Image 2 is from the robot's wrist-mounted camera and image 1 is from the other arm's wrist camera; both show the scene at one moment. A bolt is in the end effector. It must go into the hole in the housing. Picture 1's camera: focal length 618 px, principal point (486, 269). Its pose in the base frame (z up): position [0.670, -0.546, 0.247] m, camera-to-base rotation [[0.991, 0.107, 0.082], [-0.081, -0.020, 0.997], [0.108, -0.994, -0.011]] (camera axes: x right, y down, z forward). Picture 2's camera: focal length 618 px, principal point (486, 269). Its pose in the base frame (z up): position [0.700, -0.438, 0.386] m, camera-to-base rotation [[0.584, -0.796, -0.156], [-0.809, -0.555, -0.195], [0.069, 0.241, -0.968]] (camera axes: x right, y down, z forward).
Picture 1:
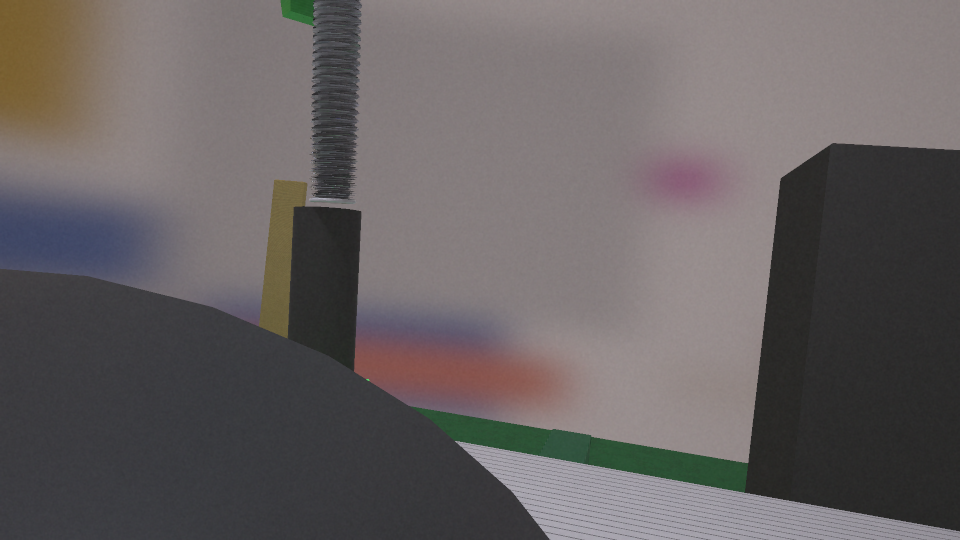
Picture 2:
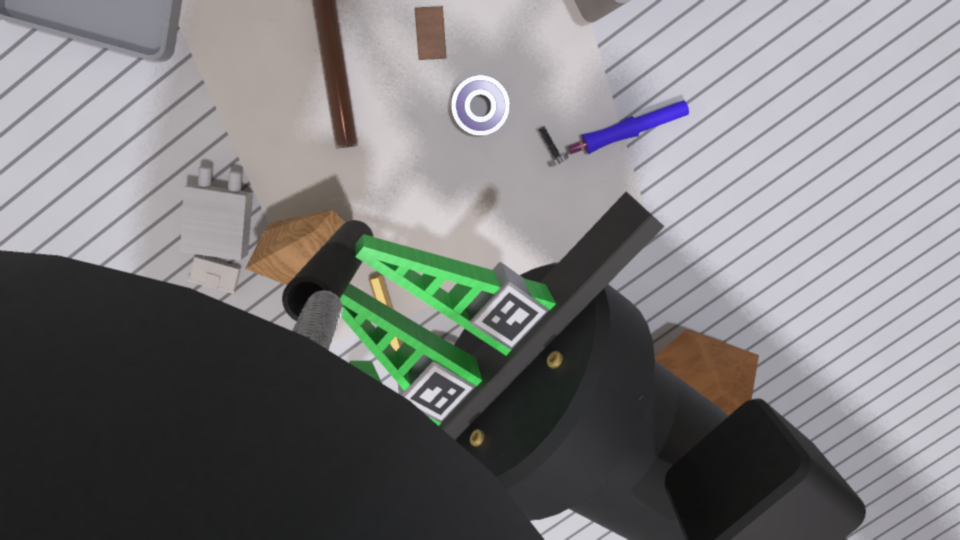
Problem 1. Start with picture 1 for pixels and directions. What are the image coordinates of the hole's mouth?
(328, 209)

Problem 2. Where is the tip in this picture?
(332, 202)

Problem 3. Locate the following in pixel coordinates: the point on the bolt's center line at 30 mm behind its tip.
(337, 19)

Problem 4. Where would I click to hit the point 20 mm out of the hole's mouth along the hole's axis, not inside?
(333, 94)

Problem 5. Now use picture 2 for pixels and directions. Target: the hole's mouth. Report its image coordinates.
(308, 300)

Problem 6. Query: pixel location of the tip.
(325, 306)

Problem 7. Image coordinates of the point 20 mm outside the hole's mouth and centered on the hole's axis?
(281, 335)

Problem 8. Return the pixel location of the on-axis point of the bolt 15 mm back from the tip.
(312, 335)

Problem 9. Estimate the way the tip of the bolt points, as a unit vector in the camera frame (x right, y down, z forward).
[-0.08, -0.33, 0.94]

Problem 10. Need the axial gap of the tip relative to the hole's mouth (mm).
0.9 mm

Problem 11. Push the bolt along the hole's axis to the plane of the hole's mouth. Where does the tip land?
(326, 305)

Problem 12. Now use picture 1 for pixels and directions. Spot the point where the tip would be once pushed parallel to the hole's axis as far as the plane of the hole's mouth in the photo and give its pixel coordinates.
(332, 208)

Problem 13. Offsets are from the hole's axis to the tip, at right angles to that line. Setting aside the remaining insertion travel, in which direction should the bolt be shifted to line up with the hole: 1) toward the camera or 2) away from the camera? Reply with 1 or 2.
2

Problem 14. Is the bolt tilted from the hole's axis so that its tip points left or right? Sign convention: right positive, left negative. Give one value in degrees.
1

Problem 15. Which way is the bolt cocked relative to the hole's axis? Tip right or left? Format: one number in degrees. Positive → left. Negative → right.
-1

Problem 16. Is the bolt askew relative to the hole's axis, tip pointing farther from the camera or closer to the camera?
farther

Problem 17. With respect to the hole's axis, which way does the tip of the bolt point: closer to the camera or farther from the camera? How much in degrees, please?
farther, 4 degrees
